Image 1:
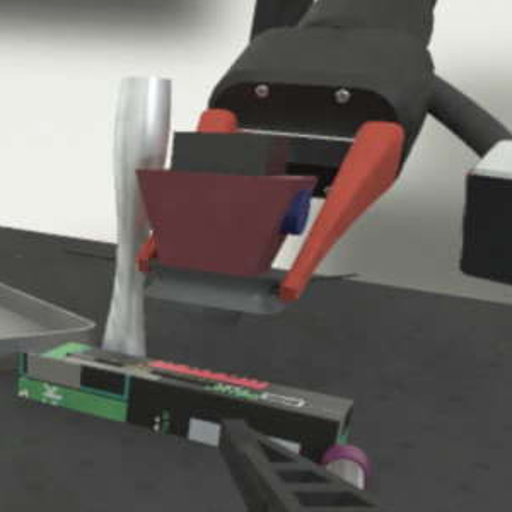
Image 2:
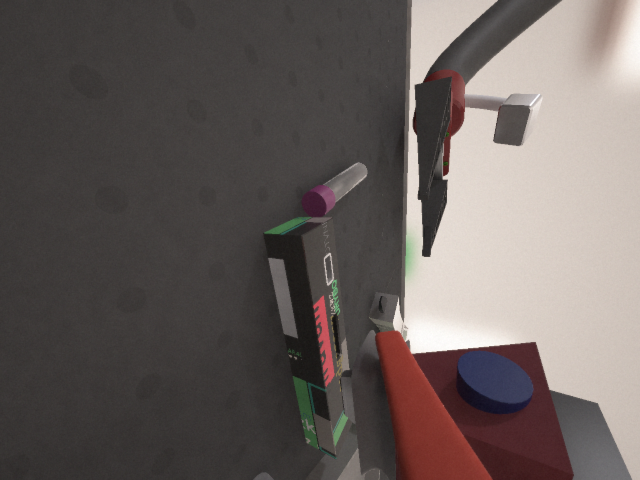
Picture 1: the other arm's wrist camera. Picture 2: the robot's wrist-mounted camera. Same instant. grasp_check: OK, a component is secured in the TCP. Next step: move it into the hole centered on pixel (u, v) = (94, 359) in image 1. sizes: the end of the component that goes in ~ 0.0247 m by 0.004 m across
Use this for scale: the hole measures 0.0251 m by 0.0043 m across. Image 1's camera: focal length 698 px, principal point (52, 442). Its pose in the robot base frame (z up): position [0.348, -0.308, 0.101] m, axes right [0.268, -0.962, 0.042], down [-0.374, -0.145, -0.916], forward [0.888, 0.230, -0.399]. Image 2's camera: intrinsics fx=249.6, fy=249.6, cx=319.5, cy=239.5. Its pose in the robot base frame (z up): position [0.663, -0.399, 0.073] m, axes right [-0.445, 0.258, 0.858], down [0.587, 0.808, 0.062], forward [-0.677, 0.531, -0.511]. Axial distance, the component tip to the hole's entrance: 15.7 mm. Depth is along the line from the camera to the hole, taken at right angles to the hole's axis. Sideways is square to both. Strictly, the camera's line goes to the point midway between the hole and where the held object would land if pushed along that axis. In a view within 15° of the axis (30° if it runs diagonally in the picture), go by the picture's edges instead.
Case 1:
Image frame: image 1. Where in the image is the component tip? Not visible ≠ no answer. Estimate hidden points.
(207, 324)
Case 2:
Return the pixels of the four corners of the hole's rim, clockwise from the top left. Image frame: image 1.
(65, 354), (70, 352), (125, 364), (120, 366)
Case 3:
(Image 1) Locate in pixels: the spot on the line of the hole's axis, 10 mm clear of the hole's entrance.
(96, 335)
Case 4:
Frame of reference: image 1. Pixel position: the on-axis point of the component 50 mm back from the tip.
(225, 191)
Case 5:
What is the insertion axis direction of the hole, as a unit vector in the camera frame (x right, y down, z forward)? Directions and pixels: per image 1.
[-0.04, 0.92, 0.40]
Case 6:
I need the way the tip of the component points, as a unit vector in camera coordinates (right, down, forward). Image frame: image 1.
[-0.04, 0.92, 0.40]
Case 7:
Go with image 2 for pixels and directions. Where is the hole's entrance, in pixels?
(344, 393)
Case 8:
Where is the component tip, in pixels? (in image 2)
(344, 393)
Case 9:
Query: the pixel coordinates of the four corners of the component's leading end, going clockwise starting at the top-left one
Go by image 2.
(344, 370), (348, 408), (345, 415), (340, 376)
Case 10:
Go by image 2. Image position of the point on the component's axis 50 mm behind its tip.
(503, 459)
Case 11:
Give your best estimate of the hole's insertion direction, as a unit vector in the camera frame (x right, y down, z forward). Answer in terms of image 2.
[-0.86, -0.06, 0.51]
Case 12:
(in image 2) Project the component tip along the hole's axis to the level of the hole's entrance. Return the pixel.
(310, 379)
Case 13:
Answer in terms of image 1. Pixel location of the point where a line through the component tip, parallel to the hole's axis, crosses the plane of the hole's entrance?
(202, 362)
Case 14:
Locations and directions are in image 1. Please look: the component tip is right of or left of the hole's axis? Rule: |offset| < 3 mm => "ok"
right
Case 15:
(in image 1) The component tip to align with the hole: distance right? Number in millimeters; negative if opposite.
-43.3
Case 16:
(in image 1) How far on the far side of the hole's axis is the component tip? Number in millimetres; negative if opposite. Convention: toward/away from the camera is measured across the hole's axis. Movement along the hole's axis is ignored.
9.4
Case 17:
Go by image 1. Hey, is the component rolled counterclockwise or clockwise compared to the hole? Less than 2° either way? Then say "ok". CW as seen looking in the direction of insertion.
ok
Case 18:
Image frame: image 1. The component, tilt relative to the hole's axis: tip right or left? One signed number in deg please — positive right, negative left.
0
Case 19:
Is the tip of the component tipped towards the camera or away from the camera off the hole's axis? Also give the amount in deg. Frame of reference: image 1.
0°
